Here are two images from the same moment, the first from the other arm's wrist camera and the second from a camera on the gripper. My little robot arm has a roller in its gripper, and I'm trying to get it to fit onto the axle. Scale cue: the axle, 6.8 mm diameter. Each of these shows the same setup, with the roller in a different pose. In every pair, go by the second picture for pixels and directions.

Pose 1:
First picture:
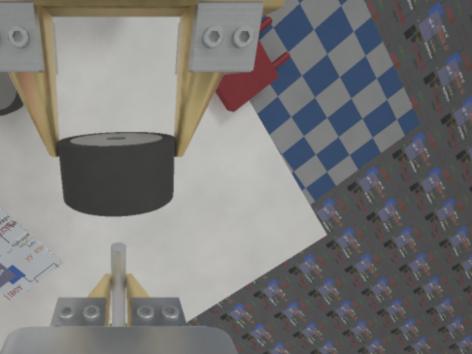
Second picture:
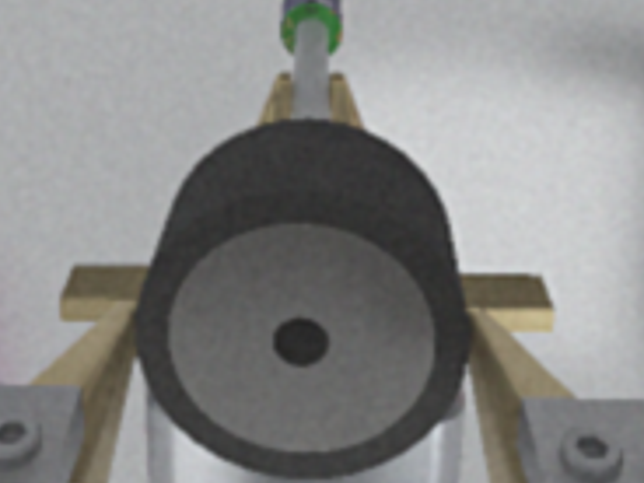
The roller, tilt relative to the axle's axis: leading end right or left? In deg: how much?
2° right
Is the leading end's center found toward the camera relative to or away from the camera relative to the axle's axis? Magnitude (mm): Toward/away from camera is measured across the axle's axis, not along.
4 mm away
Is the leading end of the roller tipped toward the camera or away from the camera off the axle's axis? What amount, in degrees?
3° away
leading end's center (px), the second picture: (308, 248)
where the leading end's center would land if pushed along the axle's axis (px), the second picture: (309, 162)

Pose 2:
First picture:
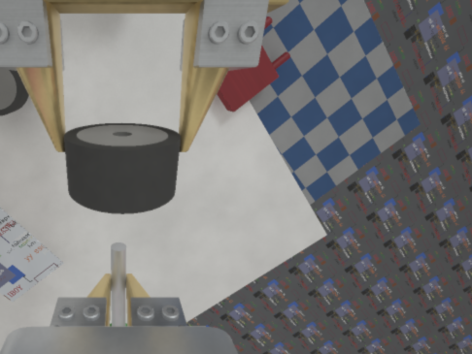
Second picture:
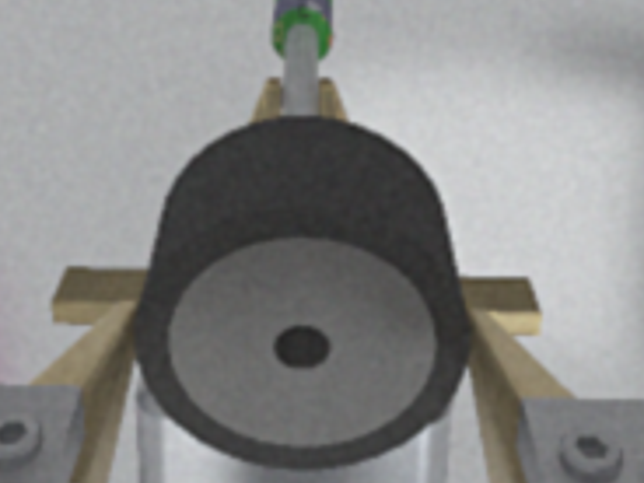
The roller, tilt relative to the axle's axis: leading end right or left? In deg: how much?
0°
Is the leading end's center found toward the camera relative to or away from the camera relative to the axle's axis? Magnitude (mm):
1 mm away
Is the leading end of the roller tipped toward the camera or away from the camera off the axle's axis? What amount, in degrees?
4° toward
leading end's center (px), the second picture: (303, 238)
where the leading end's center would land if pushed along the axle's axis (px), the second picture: (305, 149)

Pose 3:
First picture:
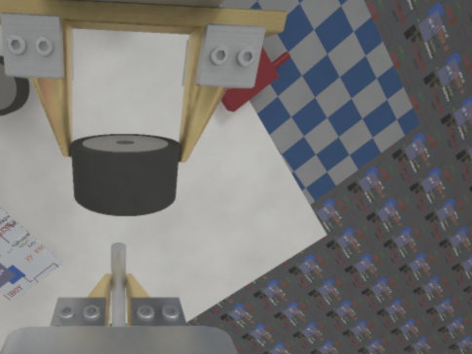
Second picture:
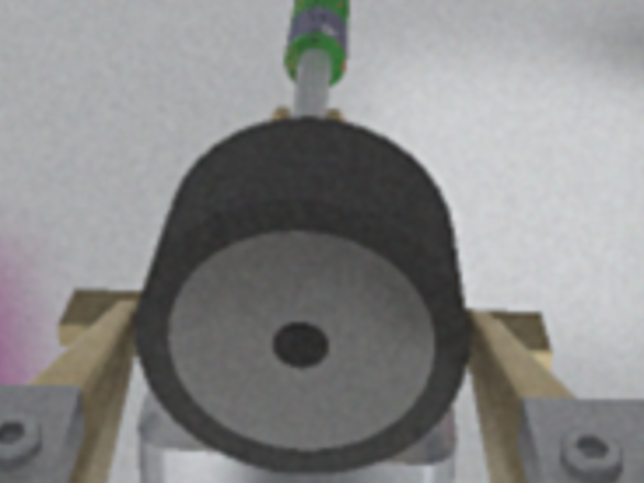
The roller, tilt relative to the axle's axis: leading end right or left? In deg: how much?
0°
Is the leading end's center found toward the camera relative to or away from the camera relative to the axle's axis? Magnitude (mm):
4 mm toward
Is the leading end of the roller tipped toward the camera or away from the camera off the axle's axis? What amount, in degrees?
0°
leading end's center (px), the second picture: (309, 242)
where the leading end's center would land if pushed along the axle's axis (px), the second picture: (317, 163)

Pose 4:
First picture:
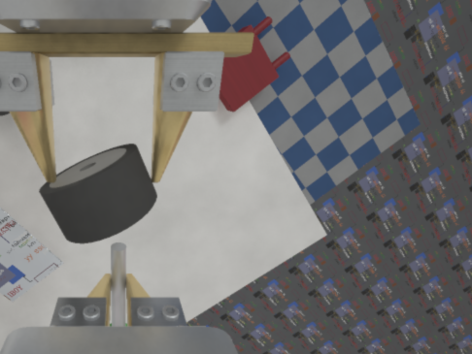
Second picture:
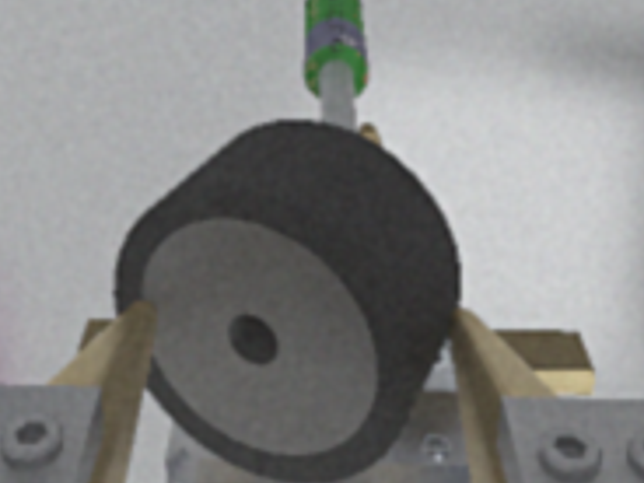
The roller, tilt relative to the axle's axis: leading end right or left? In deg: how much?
24° right
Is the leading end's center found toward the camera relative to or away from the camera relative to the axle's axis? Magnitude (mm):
1 mm toward
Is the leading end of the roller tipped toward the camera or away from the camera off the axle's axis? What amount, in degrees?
3° away
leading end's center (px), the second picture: (322, 251)
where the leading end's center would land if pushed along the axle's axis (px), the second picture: (322, 195)
